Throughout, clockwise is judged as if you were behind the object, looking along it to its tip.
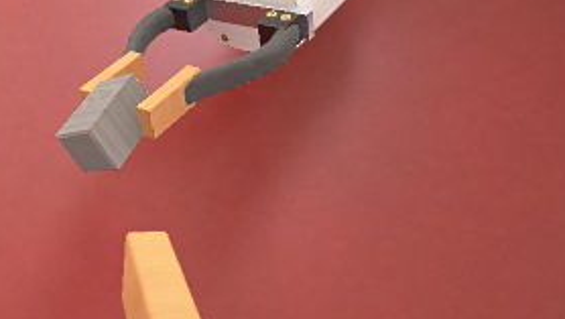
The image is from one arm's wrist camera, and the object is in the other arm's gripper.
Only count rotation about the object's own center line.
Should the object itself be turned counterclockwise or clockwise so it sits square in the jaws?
counterclockwise
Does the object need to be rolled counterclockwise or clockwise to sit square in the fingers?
counterclockwise
